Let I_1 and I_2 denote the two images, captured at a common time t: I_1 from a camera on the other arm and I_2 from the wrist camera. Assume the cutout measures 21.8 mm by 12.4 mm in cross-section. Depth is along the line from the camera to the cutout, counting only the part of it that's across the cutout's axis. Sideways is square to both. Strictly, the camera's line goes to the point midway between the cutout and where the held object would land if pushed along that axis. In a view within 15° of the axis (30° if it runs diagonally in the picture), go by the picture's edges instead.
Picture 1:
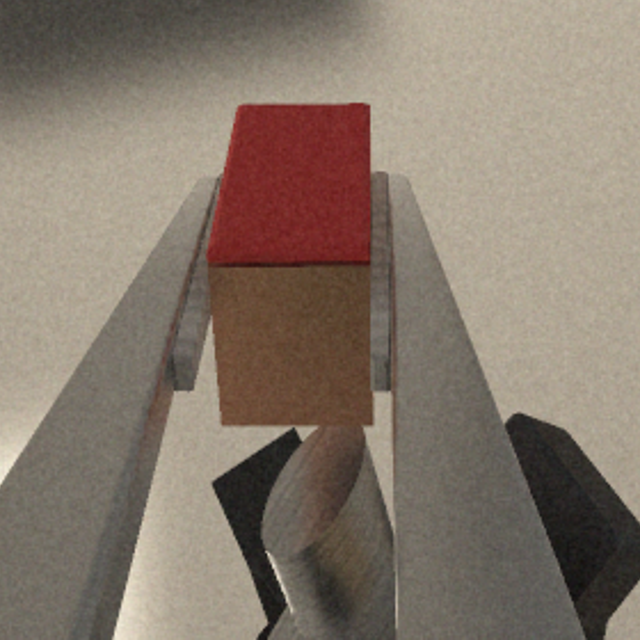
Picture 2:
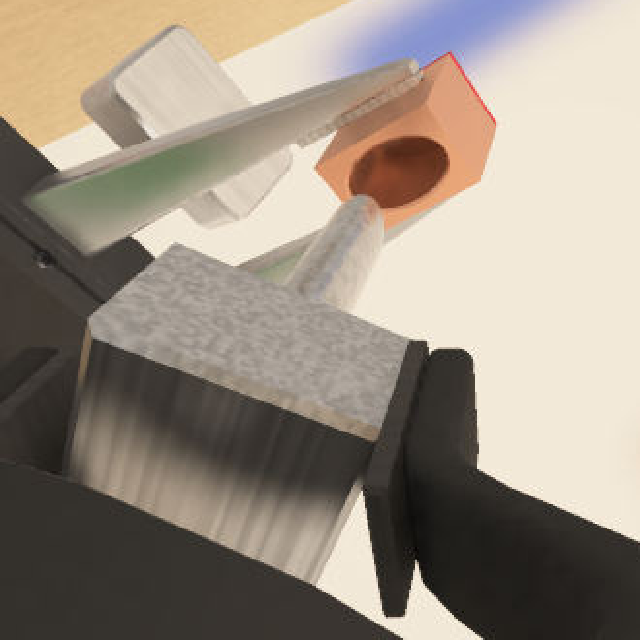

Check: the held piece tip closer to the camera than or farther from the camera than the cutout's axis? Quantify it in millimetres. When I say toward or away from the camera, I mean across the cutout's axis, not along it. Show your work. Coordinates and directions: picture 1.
Picture 1: tip at (314, 483), cutout at (304, 332)
Picture 2: tip at (350, 246), cutout at (396, 175)
Let g be the gap along the axis, d the offset away from picture 1's camera, and s the offset to the right in picture 1
s ≈ 0.3 mm
In picture 1 it looks 17.5 mm out along the axis: 0.7 g - 0.71 d = 17.5
In picture 2 it looks -1.7 mm across the axis (right is positive): 0.59 d - 0.81 s = -1.7
Solving: g = 22.5 mm, d = -2.5 mm
Answer: 2.5 mm closer

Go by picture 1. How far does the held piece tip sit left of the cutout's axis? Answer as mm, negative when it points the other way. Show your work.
Tip at (314, 483), cutout at (304, 332)
Gap along the axis ≈ 22.2 mm
Pushed straight in, it lands at (308, 348)
Its miss has a component of 2.4 px right
Scale that way ≈ 8.15 px/mm
Offset = 2.4 / 8.15 = 0.3 mm
Answer: -0.3

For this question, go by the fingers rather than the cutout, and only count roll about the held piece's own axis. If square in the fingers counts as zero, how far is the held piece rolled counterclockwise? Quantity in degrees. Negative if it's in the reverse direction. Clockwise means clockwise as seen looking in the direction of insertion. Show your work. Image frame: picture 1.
Across its tip, its midline runs from (271, 553) to (354, 419)
Square in the fingers, that would run from (250, 527) to (376, 440)
So it's rolled about 26° clockwise
Answer: -26

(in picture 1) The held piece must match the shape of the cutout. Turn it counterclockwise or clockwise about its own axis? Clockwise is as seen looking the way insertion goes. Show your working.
Across its tip, its midline runs from (271, 553) to (354, 419)
Matched to the cutout, that would run from (312, 564) to (317, 411)
So it's rolled about 34° counterclockwise
Answer: Clockwise

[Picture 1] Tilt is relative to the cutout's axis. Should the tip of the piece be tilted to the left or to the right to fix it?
The tip should be tilted to the right.

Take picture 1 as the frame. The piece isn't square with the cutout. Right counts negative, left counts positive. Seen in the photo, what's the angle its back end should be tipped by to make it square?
9°

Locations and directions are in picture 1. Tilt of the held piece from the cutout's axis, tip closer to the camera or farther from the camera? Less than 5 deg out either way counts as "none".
Closer

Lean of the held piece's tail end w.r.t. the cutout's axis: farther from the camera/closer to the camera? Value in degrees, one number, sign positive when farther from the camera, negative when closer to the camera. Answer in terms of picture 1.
10
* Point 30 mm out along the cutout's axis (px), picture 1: (313, 508)
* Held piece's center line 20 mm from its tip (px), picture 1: (341, 561)
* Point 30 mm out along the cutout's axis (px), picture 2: (351, 271)
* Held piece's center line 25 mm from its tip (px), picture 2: (309, 316)
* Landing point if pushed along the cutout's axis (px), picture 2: (384, 178)

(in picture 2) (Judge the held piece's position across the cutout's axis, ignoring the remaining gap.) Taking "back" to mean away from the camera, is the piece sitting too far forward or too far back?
too far back
